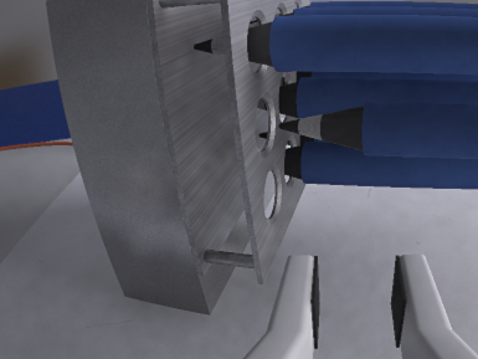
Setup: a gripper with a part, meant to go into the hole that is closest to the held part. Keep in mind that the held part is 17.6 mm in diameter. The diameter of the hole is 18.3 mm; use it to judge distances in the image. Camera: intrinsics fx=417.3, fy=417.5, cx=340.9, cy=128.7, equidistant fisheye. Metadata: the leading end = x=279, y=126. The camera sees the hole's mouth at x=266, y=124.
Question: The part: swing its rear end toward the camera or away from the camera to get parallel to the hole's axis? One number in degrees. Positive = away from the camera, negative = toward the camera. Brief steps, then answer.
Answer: If it were straight, the part would be seen about 74° from end-on
It's seen about 71° from end-on
Its rear end leans 74 - 71 = 3° toward the camera, so its leading end points away from the camera
Final answer: +3
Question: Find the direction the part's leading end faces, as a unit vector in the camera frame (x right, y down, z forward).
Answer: [-0.98, -0.03, 0.18]
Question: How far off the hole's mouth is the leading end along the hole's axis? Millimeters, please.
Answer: 4.1 mm
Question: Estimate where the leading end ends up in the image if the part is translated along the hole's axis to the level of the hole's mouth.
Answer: x=268, y=125
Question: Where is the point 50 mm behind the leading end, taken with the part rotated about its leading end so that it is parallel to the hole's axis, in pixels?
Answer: x=428, y=130
